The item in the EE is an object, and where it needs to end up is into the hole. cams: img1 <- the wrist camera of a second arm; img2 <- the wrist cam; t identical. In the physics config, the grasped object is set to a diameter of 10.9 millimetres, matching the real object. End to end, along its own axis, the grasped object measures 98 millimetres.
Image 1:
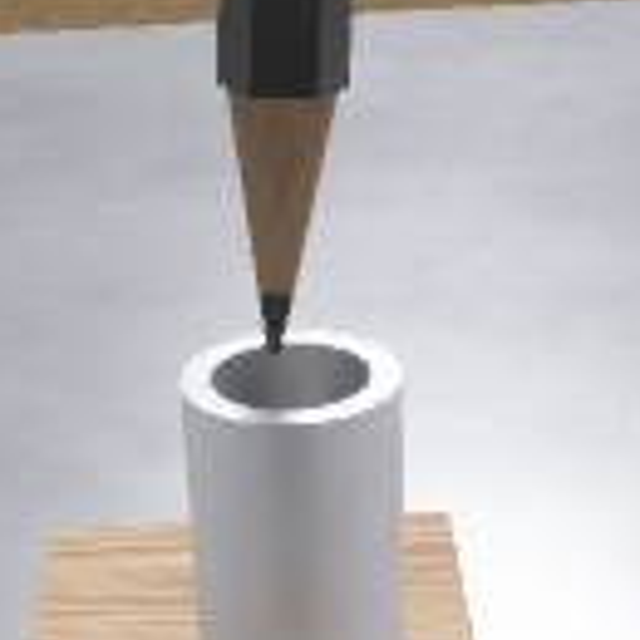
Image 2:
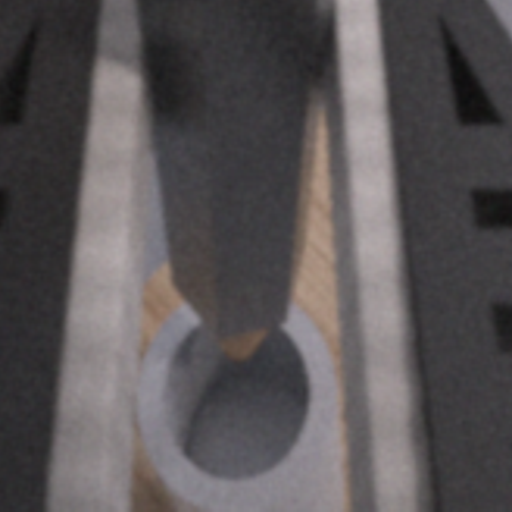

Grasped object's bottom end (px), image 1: (274, 351)
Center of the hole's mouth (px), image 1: (290, 375)
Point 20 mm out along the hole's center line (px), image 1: (281, 154)
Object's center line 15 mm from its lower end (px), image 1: (279, 185)
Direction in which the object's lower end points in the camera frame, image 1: [-0.02, 0.93, 0.37]
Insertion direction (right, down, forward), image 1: [0.06, 0.91, 0.42]
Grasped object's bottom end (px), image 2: (238, 359)
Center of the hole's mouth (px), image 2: (236, 390)
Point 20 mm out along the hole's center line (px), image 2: (214, 315)
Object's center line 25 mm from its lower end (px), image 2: (238, 260)
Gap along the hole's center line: 1.5 mm
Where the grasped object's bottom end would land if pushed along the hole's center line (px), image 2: (240, 364)
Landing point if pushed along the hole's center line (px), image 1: (275, 367)

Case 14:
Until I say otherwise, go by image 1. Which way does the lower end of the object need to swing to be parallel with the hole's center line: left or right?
Right

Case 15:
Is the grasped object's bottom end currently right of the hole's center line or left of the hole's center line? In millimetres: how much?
1.3 mm left

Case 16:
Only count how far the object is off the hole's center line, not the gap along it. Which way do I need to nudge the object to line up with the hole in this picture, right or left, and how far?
Right, 1.3 mm

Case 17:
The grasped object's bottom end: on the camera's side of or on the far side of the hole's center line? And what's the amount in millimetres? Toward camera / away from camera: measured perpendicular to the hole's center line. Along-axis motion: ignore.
1.8 mm to the far side

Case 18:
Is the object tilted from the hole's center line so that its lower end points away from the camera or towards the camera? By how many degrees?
3° towards

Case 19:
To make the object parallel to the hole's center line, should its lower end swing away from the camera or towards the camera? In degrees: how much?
3° away

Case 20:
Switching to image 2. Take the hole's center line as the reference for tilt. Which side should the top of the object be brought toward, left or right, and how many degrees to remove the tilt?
Left, 5°

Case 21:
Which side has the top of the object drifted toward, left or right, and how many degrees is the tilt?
Right, 5°

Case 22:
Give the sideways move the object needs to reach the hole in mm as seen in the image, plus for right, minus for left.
-1.0 mm

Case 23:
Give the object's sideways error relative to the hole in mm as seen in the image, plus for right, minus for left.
+1.0 mm
